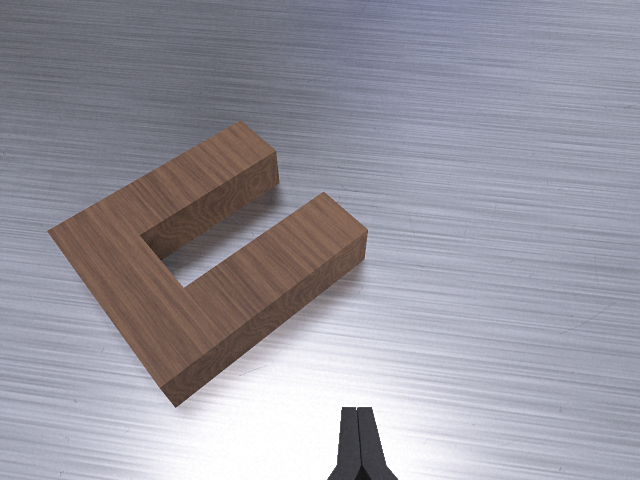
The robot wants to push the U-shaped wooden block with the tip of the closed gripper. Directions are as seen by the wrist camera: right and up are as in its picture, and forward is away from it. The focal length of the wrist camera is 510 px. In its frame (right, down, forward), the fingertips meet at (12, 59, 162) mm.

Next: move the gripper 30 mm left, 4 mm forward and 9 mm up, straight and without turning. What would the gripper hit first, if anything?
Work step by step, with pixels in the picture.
Path of the gripper's tip: (356, 426) to (264, 394)
Height above the table: 14 mm to 16 mm
Nothing is in the way.
Answer: Nothing
